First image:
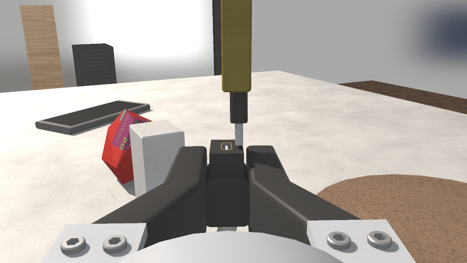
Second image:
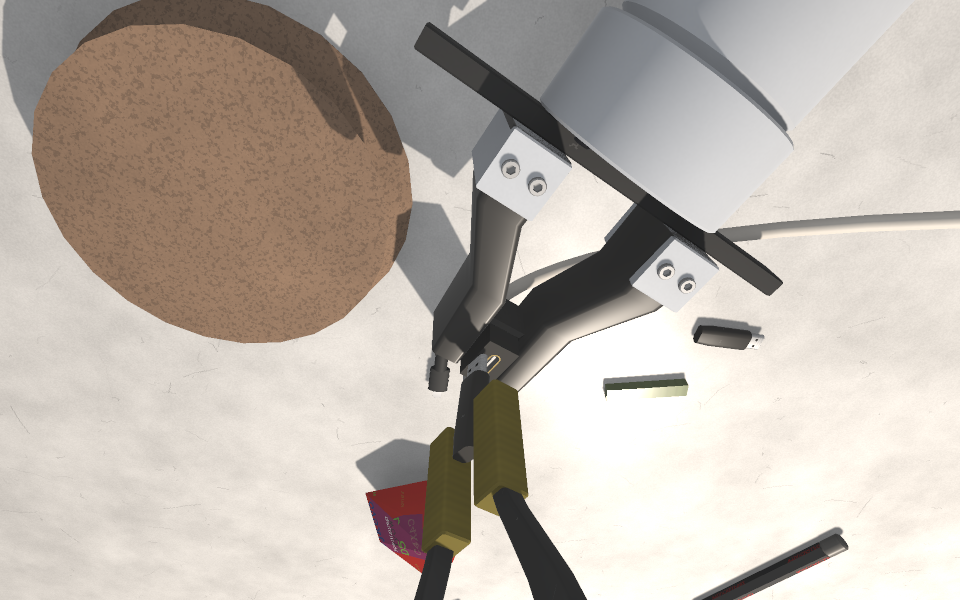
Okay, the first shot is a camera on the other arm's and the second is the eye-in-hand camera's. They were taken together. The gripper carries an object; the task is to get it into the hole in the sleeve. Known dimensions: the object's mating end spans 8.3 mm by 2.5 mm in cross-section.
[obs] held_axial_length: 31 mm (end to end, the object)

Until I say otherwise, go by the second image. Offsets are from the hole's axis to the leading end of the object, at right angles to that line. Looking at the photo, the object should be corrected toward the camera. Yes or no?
No

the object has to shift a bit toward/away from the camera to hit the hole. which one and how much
away, 2.3 mm

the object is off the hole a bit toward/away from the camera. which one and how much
toward, 2.3 mm

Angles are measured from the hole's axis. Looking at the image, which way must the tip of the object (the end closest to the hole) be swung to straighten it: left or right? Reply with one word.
left

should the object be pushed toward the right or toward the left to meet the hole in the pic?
toward the right

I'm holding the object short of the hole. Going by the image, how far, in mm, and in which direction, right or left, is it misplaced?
3.3 mm, left

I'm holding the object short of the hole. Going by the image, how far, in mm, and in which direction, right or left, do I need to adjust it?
3.3 mm, right

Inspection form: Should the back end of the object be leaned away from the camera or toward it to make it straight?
The back end should be leaned 6° toward the camera.

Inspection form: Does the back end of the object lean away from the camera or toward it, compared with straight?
The back end leans 6° away from the camera.
